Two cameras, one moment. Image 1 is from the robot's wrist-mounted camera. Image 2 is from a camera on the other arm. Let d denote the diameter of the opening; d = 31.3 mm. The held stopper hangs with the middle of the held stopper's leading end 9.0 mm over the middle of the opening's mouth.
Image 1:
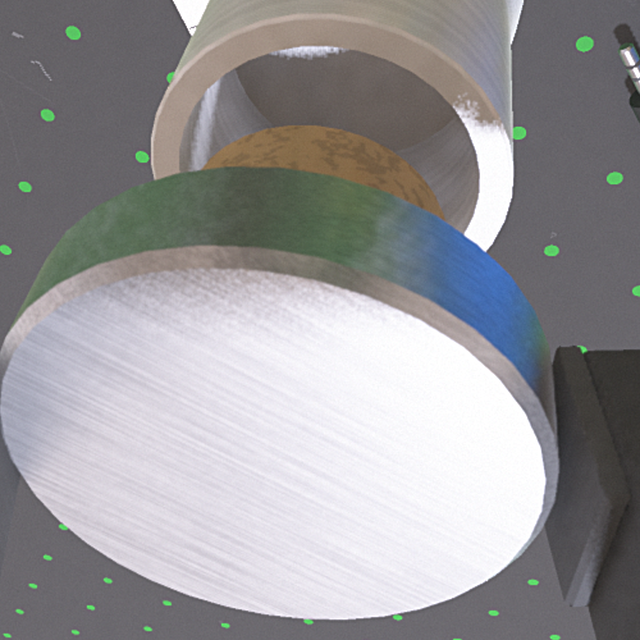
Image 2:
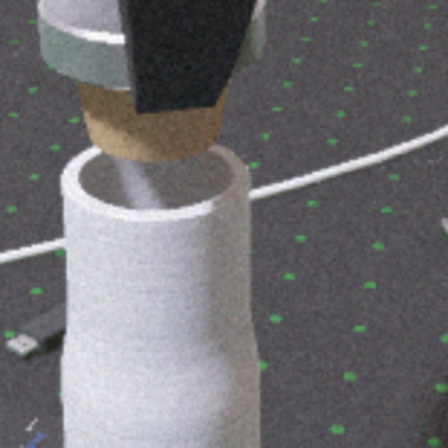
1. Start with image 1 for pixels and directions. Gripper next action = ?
It's lined up and straight, so slide it straight in.
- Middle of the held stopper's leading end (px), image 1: (313, 237)
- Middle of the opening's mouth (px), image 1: (325, 182)
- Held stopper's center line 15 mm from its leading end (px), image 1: (289, 347)
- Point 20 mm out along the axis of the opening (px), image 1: (297, 314)
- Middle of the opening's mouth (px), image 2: (155, 174)
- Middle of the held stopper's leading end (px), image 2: (154, 132)
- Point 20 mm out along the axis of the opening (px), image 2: (153, 81)
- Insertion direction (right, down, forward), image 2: [0.04, 0.92, 0.38]
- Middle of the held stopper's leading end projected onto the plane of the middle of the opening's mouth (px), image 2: (155, 174)
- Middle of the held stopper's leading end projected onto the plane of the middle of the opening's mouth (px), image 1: (325, 182)
